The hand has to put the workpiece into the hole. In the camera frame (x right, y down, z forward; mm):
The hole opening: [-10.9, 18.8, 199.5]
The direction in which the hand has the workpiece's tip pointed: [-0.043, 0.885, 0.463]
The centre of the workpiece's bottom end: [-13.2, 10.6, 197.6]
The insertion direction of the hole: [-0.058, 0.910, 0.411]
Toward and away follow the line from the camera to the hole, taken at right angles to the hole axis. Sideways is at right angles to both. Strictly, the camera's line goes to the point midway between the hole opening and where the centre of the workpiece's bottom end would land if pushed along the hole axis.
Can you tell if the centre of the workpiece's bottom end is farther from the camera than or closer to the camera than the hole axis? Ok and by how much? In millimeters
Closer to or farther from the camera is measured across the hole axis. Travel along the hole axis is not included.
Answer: Farther, 2 mm
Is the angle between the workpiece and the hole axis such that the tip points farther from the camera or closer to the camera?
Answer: Farther
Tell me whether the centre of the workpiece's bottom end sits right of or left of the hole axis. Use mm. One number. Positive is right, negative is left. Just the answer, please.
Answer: -3
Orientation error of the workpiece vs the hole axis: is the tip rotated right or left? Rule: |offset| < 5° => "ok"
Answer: ok
